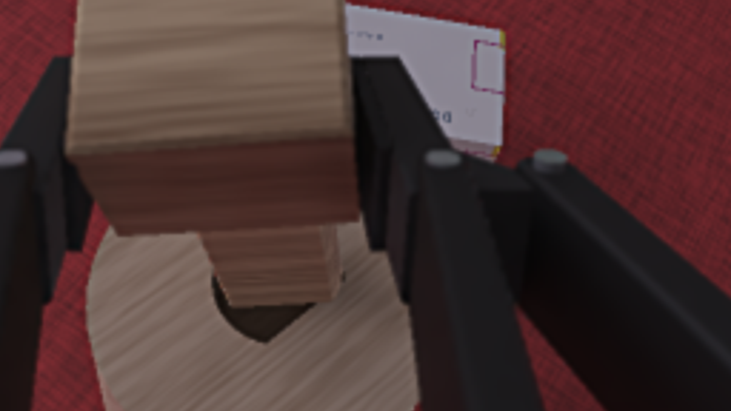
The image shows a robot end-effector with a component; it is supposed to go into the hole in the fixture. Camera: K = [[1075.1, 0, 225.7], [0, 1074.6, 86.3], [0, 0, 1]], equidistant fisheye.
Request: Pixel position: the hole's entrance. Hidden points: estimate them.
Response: x=278, y=282

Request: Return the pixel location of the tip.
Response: x=281, y=271

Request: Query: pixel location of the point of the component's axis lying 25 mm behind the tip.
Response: x=269, y=233

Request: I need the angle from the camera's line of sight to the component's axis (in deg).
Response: 21

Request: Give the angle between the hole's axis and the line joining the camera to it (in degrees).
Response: 24

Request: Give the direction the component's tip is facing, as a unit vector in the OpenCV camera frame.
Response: [0.15, 0.49, 0.86]

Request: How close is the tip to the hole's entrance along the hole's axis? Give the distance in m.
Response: 0.0030 m

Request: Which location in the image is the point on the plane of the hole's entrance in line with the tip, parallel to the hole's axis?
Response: x=280, y=276

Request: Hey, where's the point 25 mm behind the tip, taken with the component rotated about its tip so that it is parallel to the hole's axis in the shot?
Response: x=291, y=225

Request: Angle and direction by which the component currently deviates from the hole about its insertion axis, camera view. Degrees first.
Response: 41° clockwise

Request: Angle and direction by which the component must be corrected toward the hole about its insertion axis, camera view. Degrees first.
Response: 41° counterclockwise

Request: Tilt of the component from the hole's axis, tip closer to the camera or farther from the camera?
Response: farther

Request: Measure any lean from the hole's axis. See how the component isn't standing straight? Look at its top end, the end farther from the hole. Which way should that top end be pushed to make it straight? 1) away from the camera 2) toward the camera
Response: 1

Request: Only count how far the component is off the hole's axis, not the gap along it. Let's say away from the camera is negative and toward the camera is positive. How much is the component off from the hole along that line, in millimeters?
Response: -1.6 mm

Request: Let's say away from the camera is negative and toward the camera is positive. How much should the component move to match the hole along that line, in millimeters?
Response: +1.6 mm

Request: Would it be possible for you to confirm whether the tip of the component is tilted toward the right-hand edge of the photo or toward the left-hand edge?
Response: It is tilted toward the right-hand edge.

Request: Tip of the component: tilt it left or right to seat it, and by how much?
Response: Left by 10°

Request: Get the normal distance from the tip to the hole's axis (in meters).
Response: 0.0016
